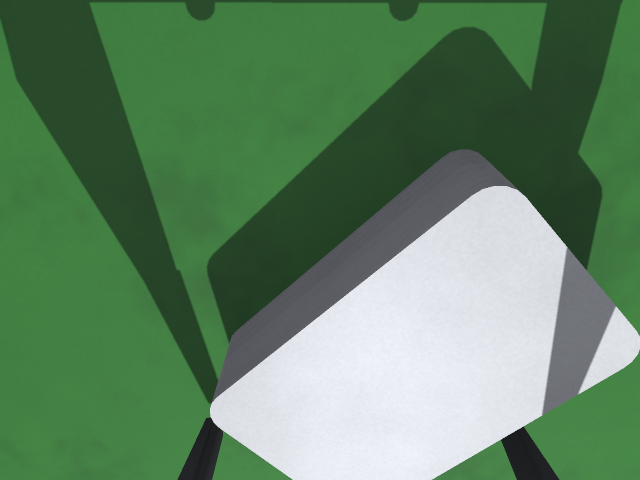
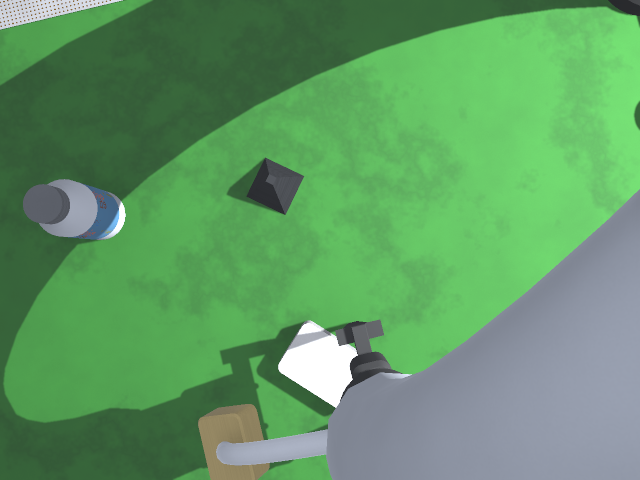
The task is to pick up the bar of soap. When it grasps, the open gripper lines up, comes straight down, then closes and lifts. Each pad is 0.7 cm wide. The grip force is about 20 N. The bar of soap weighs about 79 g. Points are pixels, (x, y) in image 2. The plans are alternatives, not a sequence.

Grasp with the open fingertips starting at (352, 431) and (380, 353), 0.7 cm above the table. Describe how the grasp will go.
A finger catches its edge, and pushes it aside.

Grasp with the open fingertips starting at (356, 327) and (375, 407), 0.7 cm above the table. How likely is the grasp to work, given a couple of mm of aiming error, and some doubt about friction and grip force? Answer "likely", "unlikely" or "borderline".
unlikely

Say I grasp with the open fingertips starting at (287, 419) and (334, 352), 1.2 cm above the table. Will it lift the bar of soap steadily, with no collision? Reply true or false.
false
